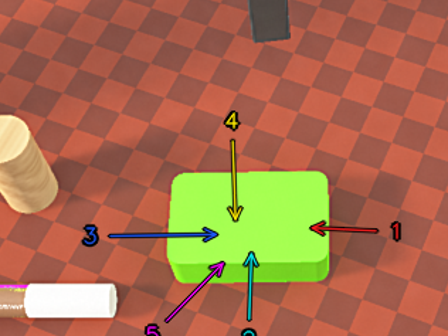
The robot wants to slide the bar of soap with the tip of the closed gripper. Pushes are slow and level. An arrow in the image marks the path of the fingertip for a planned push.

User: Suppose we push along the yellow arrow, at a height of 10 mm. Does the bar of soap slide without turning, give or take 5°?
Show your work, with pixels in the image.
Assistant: The push goes from [232, 140] to [235, 219].
In the image, it goes mostly down.
The center of mass is at [250, 227].
The push's line passes left of the center of mass.
Pushing down, left of the center of mass, turns it counterclockwise.
Answer: No.
